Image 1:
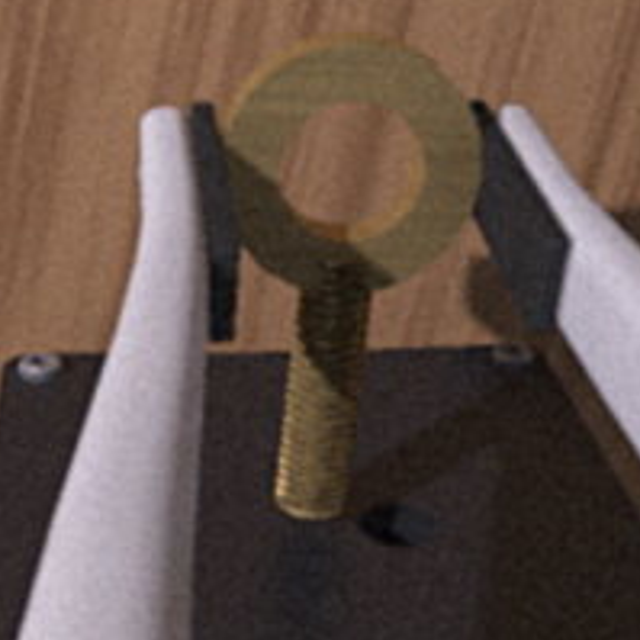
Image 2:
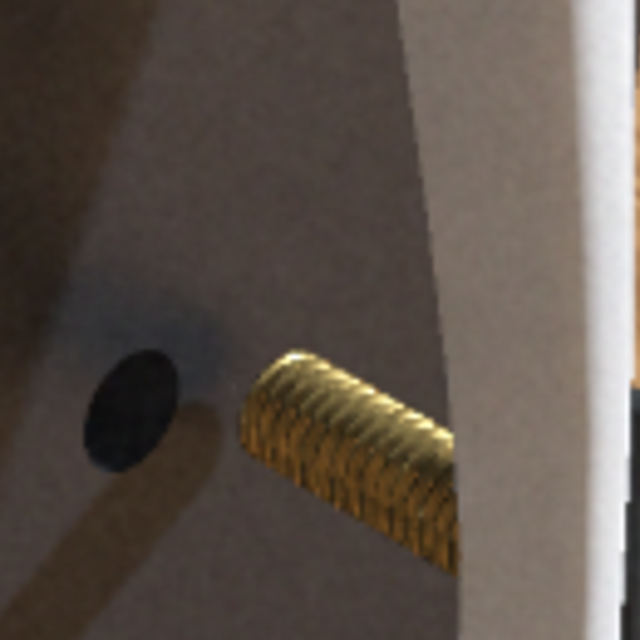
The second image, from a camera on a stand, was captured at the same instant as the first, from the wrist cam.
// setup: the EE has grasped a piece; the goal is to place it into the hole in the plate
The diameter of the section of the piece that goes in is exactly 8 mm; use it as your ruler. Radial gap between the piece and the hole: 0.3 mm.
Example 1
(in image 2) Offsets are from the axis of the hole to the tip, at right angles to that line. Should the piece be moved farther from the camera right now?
No
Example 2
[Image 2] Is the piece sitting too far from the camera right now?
Yes
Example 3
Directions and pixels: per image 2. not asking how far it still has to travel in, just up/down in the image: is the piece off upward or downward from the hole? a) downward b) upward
b
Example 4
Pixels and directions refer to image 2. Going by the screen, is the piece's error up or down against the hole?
The error is up on the screen.
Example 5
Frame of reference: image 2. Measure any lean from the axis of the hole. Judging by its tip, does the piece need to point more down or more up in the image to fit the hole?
down
